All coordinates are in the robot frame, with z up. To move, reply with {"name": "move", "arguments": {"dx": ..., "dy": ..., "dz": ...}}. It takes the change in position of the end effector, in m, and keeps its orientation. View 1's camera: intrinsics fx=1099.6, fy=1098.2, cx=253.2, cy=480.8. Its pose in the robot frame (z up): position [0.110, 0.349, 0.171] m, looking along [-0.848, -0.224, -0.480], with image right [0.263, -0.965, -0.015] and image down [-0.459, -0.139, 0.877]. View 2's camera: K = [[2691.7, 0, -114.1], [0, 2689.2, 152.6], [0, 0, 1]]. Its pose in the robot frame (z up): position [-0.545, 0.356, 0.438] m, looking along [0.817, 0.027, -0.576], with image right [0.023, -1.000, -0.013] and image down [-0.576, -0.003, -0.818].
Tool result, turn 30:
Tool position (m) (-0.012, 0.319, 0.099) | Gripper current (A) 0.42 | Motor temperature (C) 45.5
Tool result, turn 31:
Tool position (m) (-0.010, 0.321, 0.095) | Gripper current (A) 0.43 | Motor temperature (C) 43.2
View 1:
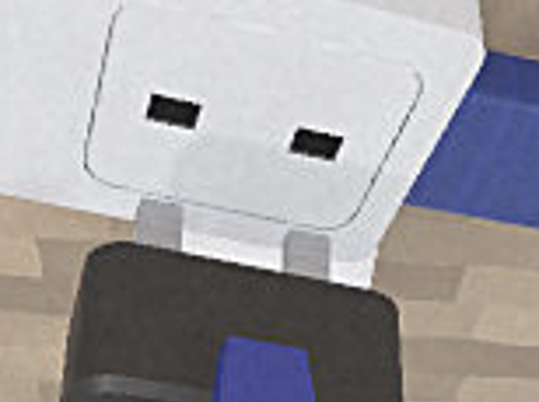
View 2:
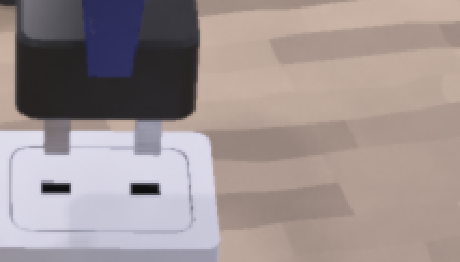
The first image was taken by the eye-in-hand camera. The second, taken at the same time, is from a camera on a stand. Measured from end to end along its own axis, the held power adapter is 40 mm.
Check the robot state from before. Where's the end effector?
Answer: (-0.010, 0.321, 0.095)

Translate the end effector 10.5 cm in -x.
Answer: {"name": "move", "arguments": {"dx": -0.105, "dy": 0.000, "dz": 0.000}}

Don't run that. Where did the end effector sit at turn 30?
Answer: (-0.012, 0.319, 0.099)

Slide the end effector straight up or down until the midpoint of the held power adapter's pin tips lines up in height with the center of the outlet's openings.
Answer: {"name": "move", "arguments": {"dx": 0.000, "dy": 0.000, "dz": -0.015}}
